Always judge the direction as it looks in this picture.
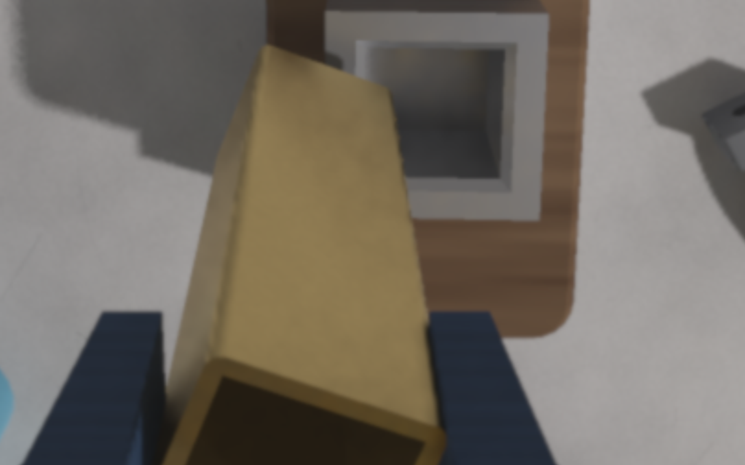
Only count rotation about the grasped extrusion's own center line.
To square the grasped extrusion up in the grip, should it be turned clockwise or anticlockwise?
anticlockwise
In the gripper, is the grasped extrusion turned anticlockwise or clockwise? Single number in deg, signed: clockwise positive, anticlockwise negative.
21
